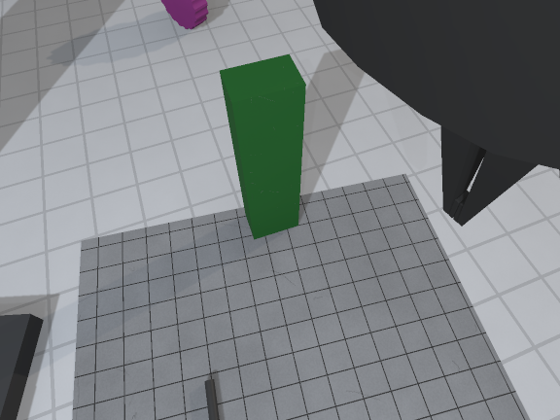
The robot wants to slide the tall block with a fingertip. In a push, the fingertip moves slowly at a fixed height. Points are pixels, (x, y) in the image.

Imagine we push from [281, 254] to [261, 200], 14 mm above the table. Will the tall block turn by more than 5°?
Yes.
